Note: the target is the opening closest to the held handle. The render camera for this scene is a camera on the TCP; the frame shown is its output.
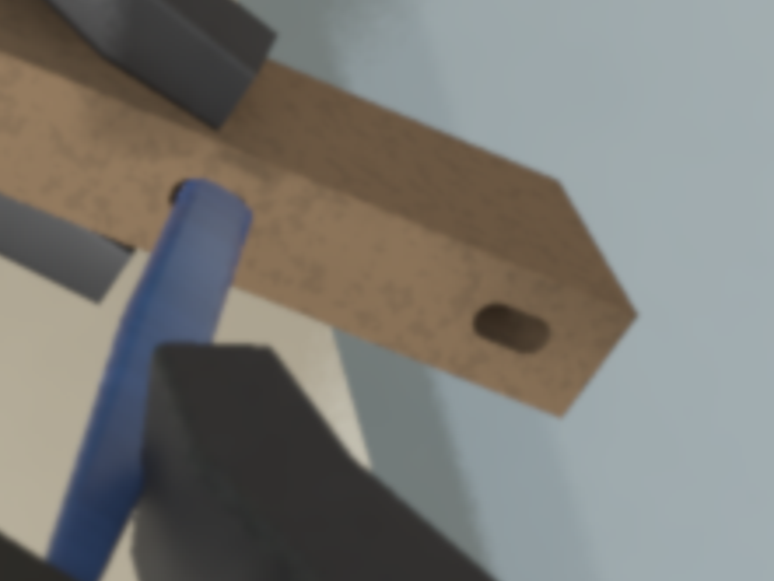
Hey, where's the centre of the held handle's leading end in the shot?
[219, 196]

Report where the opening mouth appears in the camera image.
[209, 205]

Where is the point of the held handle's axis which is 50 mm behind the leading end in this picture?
[166, 331]

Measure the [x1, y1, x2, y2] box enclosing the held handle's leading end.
[198, 180, 240, 212]

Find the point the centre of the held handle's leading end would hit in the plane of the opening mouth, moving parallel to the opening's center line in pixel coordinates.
[208, 153]

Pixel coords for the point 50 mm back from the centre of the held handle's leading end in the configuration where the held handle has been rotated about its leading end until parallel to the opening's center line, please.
[283, 447]

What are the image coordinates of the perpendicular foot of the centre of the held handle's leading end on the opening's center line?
[220, 250]

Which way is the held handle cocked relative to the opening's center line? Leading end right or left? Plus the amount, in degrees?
right, 8 deg

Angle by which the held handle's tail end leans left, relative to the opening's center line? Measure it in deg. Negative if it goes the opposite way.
8

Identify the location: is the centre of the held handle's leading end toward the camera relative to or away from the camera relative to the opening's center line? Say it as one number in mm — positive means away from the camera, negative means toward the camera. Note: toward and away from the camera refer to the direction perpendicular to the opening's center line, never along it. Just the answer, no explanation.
-7

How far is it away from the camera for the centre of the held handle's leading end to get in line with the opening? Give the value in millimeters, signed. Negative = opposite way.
7

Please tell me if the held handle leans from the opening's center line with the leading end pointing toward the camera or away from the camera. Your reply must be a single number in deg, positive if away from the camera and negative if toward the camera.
15

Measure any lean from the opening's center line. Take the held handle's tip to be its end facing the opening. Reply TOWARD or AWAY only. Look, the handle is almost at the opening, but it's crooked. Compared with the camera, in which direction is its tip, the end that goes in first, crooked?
AWAY
